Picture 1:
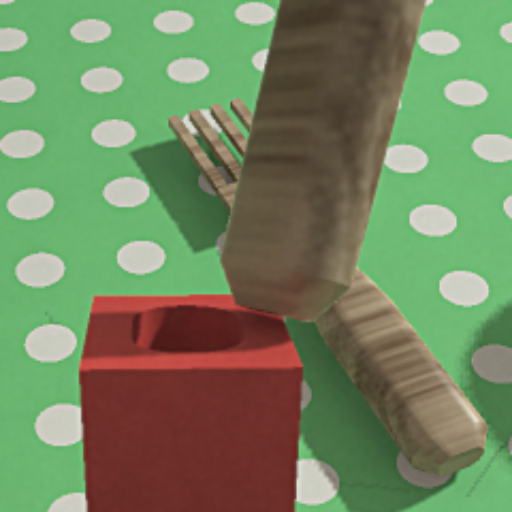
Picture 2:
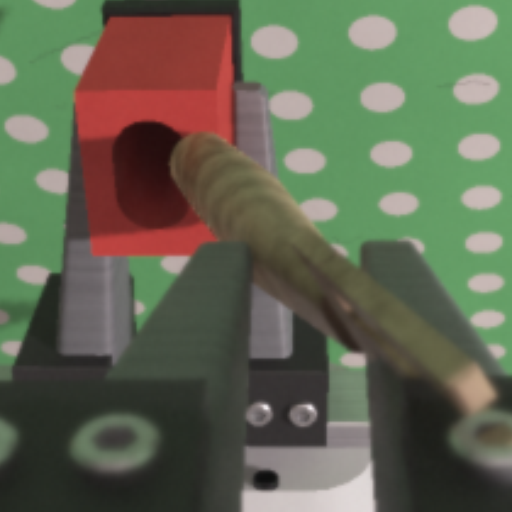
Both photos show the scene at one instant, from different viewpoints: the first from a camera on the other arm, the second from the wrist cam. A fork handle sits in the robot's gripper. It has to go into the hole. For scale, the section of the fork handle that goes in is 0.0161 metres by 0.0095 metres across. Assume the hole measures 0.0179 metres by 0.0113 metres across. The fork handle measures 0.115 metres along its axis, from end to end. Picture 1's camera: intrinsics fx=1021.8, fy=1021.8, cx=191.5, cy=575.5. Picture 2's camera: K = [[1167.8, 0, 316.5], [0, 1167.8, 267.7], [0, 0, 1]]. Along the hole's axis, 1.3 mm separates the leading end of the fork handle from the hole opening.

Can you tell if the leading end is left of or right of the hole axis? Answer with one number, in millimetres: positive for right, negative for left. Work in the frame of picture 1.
8.9

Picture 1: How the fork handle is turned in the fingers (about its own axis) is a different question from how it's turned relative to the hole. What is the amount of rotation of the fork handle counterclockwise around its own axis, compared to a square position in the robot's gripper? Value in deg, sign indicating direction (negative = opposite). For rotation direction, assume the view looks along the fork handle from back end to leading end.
32

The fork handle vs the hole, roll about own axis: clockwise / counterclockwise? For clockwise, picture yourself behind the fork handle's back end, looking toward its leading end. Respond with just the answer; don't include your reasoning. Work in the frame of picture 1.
Counterclockwise

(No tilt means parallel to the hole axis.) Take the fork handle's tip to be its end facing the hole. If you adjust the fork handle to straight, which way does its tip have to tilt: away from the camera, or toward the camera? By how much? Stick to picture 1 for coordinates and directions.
Away from the camera, 16 degrees

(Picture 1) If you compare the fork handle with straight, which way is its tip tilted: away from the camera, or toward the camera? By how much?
Toward the camera, 16 degrees

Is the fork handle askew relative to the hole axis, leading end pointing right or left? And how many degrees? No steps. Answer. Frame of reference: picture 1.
13° left

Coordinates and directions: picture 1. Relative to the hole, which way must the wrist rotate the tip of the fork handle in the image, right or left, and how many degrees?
Right, 13 degrees
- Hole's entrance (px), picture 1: (186, 327)
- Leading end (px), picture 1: (273, 313)
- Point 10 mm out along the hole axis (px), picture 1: (186, 226)
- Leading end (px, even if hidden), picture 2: (211, 178)
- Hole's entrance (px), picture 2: (152, 176)
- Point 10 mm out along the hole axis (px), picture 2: (144, 205)
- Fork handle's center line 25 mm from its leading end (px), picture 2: (242, 209)
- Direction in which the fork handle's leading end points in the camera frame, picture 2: [-0.25, -0.23, 0.94]
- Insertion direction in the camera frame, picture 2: [-0.01, -0.48, 0.87]
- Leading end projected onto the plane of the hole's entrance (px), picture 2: (211, 175)
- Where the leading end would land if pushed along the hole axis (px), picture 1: (273, 326)

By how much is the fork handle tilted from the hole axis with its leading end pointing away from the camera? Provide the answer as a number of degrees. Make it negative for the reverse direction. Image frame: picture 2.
18

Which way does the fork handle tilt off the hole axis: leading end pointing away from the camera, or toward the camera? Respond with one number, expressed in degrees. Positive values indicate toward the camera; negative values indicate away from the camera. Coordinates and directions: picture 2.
-18
